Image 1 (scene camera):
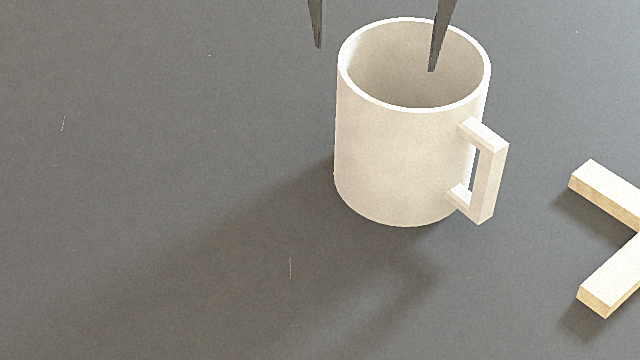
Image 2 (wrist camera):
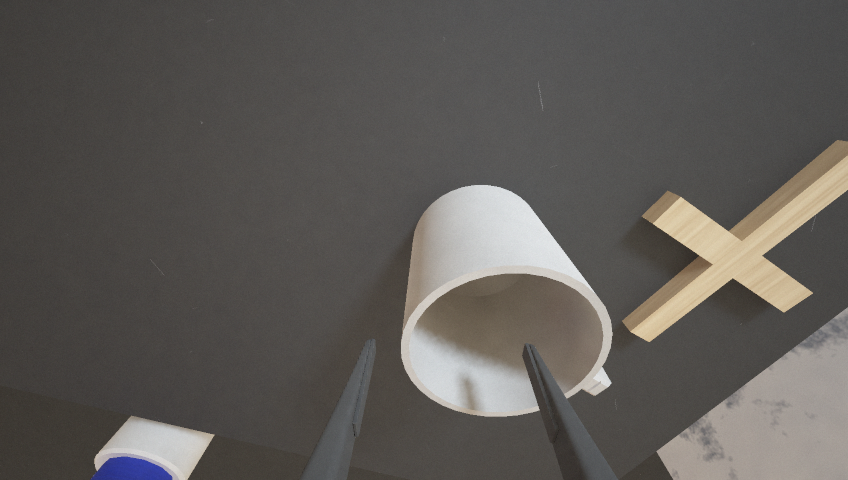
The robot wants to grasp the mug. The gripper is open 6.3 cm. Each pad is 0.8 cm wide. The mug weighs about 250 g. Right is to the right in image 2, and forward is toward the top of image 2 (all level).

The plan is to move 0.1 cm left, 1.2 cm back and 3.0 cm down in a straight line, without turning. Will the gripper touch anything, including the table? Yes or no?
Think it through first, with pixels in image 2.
Path of the gripper's tip: (449, 346) to (442, 319)
Height above the table: 9.1 cm to 6.1 cm
Nothing is in the way.
Answer: No
